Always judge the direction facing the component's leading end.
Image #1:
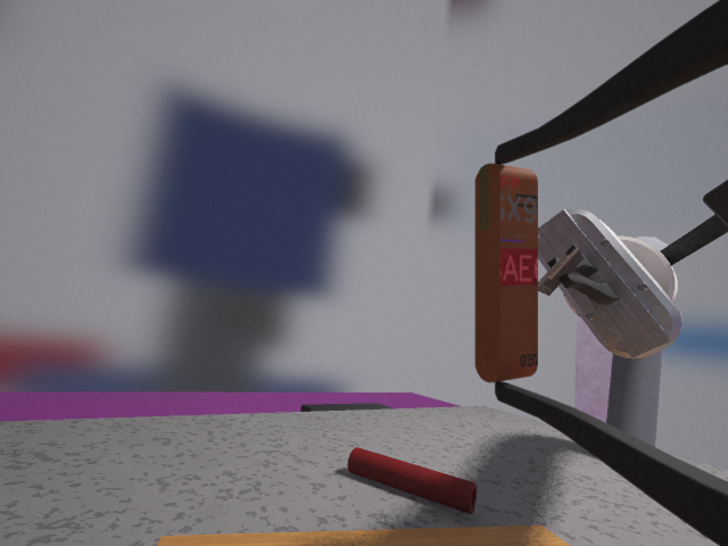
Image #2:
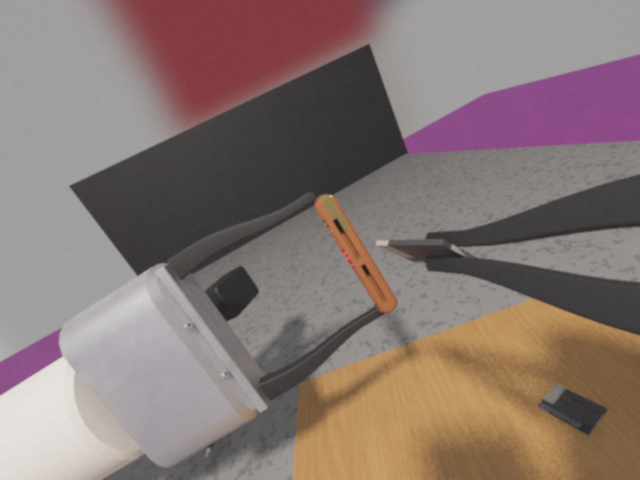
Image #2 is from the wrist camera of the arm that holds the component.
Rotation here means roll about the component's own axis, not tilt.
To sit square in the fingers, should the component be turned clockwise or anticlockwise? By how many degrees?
Clockwise, 17°
